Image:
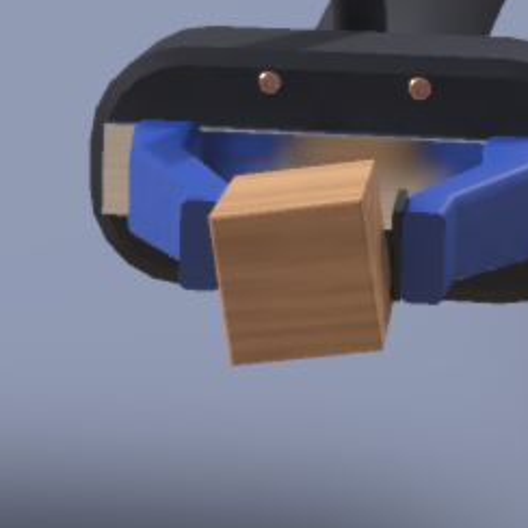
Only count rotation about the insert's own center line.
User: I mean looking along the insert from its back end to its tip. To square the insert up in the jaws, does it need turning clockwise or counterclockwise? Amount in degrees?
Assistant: 10° counterclockwise
